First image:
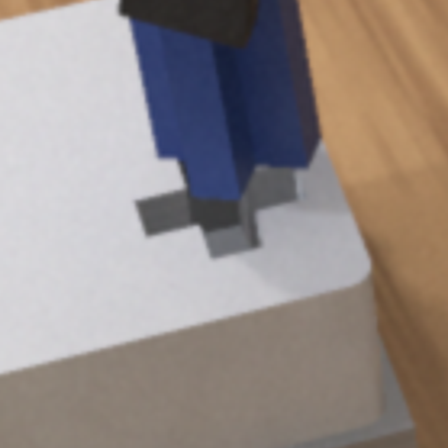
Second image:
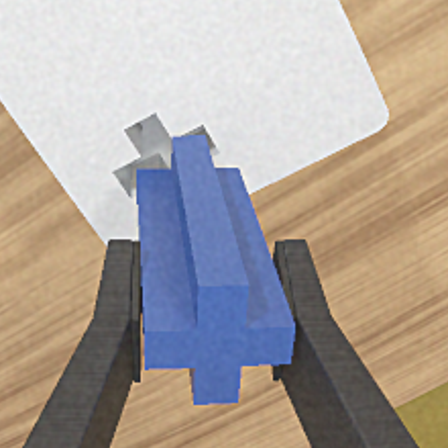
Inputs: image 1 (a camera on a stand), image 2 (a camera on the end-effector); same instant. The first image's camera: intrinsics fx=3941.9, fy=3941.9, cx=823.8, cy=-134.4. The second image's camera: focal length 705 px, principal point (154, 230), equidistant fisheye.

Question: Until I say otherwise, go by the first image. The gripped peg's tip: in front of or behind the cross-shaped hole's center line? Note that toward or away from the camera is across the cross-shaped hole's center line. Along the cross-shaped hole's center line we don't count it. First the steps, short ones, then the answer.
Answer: The first image: tip at (239, 148), cross-shaped hole at (220, 199)
The second image: tip at (187, 183), cross-shaped hole at (165, 162)
Let g be the gap along the axis, d the offset away from the first image's camera, and s the offset to the right in the first image
s ≈ 4.3 mm
In the first image it looks 8.2 mm out along the axis: 0.74 g + 0.67 d = 8.2
In the second image it looks 5.5 mm across the axis (right is positive): 0.94 d + 0.34 s = 5.5
Solving: g = 7.2 mm, d = 4.3 mm
Answer: Behind

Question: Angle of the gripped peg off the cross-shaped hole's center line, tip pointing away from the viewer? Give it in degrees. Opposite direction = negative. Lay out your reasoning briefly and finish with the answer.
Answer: If it were straight, the gripped peg would be seen about 48° from end-on
It's seen about 52° from end-on
Its tail end leans 52 - 48 = 4° away from the viewer, so its tip points toward the viewer
Answer: -4

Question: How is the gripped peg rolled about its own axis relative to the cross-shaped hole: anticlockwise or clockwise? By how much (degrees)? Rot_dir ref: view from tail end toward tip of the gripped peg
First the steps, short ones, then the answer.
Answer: Across its tip, its midline runs from (165, 143) to (315, 153)
Matched to the cross-shaped hole, that would run from (162, 168) to (316, 127)
So it's rolled about 30° clockwise
Answer: 30 degrees clockwise
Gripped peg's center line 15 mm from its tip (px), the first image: (226, 79)
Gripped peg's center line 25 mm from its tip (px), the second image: (196, 229)
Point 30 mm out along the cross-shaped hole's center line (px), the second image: (167, 221)
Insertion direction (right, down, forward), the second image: [0.00, -0.54, 0.84]
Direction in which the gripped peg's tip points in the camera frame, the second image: [-0.04, -0.48, 0.88]
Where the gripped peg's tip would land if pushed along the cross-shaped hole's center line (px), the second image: (186, 170)
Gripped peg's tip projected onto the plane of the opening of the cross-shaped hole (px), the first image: (243, 179)

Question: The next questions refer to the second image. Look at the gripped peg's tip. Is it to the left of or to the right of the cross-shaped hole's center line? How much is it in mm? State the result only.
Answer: 5.4 mm right

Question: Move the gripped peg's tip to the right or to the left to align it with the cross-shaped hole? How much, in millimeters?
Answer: 5.4 mm left
